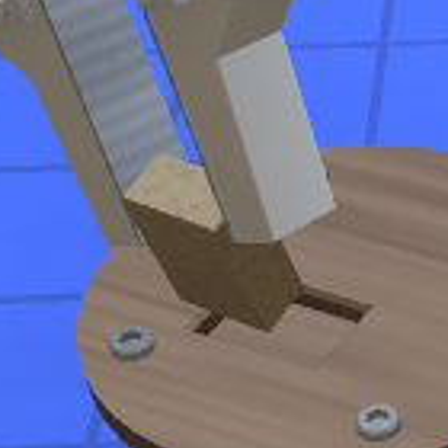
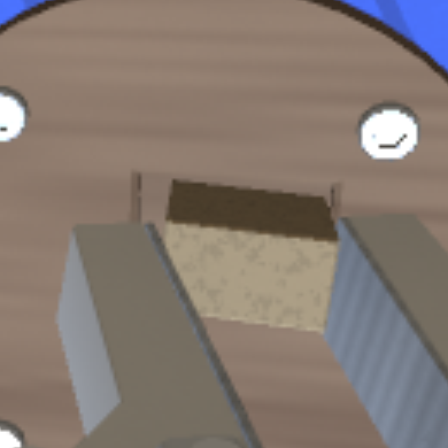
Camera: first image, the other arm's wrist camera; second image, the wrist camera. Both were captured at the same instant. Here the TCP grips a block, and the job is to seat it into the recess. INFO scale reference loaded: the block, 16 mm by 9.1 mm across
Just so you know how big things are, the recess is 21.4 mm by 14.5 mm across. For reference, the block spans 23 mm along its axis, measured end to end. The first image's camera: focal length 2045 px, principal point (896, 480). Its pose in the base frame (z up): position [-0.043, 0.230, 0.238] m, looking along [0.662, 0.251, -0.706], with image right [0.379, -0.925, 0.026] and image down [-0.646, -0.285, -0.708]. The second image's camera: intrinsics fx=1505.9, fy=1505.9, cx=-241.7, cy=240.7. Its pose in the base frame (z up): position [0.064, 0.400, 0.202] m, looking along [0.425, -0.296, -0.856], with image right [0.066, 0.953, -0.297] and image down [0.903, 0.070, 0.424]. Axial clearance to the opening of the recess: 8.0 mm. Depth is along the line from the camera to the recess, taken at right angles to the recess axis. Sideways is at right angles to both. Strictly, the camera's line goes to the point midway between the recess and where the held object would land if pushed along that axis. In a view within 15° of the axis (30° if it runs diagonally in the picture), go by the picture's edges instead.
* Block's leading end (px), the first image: (243, 294)
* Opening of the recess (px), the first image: (279, 317)
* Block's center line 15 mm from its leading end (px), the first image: (206, 228)
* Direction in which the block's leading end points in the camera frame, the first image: [0.08, 0.55, 0.83]
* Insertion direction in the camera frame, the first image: [-0.03, 0.71, 0.71]
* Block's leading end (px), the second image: (241, 228)
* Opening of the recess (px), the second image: (230, 238)
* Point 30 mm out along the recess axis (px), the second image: (222, 365)
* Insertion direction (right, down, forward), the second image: [0.30, -0.42, 0.86]
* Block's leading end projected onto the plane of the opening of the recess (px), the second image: (243, 199)
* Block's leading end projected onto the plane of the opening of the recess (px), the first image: (253, 335)
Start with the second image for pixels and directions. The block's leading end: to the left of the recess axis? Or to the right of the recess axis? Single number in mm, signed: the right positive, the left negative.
1.1
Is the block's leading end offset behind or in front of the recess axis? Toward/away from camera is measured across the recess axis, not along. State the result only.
In front
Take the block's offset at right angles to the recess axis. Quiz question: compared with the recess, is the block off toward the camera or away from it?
Toward it
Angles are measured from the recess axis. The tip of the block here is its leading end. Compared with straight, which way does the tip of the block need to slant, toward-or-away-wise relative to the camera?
Toward the camera
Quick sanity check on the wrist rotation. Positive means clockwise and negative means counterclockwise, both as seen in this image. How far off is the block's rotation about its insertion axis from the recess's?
4°
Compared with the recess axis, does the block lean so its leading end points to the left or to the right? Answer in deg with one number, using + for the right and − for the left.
-1
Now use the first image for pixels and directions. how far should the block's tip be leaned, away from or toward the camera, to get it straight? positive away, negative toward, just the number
-9°
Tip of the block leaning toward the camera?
No
